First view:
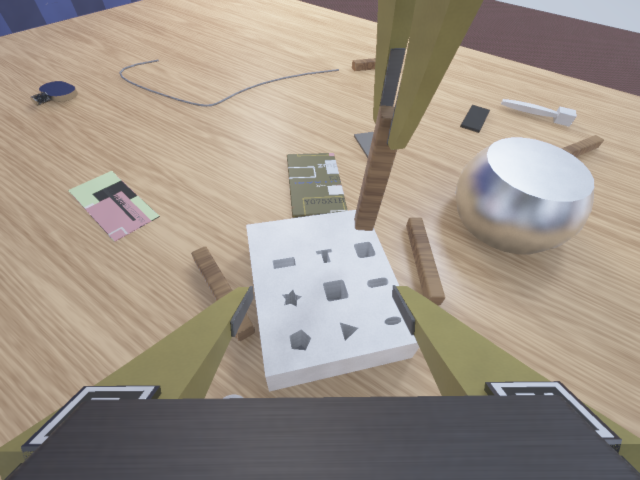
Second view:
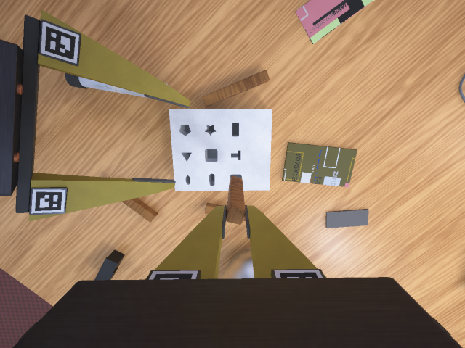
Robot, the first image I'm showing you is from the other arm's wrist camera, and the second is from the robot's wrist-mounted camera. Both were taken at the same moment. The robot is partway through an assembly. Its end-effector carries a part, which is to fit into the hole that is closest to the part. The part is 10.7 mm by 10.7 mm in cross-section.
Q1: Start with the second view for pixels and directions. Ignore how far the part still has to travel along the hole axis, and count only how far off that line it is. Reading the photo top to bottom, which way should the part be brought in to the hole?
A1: Toward the bottom
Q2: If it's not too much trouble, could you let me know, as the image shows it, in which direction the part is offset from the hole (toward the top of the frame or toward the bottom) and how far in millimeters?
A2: Toward the top of the frame, 4.7 mm
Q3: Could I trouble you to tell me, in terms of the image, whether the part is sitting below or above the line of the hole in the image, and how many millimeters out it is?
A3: Above, 4.7 mm
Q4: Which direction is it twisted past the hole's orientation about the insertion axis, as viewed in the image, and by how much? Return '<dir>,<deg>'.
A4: clockwise,15
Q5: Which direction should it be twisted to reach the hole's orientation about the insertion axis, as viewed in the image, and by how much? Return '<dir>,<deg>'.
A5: counterclockwise,15
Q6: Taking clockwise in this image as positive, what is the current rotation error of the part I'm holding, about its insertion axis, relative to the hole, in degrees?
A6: +15°
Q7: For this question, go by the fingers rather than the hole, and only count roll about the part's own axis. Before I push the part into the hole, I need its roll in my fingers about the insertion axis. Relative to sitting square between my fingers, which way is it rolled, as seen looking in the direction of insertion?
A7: Clockwise
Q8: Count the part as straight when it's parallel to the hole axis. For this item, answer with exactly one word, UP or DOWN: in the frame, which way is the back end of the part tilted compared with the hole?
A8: DOWN
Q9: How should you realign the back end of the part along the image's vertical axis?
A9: Tilt it up
